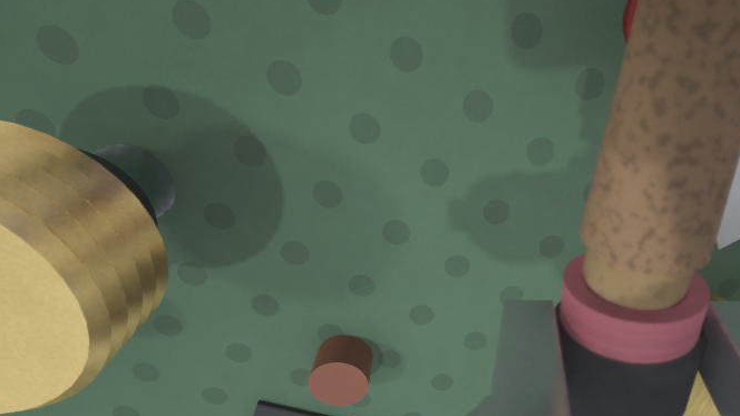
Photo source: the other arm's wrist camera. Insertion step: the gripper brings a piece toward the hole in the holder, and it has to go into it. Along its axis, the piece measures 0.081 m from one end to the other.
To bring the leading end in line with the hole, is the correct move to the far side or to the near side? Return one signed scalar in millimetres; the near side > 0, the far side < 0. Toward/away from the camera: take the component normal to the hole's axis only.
-10.1
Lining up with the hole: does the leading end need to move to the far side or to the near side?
far side
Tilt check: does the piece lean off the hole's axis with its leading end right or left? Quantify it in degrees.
left, 4°
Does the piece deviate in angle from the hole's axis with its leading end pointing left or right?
left
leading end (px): (632, 280)
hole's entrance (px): (634, 280)
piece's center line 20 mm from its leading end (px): (665, 158)
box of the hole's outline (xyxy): [583, 256, 687, 309]
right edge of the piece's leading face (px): (682, 291)
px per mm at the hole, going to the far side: 2.8
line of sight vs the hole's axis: 60°
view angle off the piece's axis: 59°
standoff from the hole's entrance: 5.9 mm
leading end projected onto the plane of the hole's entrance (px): (627, 310)
